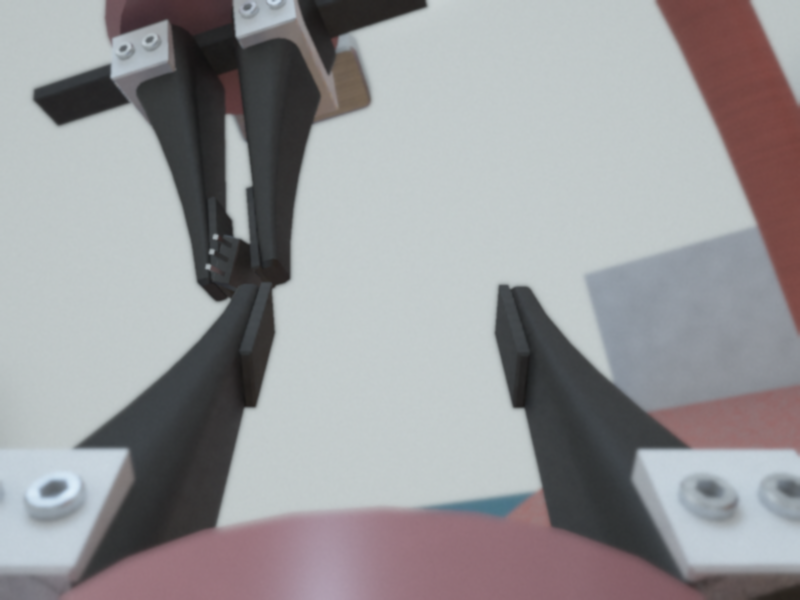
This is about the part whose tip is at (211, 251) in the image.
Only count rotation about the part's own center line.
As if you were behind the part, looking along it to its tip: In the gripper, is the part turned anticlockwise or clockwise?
anticlockwise
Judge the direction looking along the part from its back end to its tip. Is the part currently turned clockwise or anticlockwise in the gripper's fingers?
anticlockwise
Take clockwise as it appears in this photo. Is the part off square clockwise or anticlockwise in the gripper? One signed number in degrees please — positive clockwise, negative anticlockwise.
+26
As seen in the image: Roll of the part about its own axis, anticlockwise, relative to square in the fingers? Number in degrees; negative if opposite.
-26
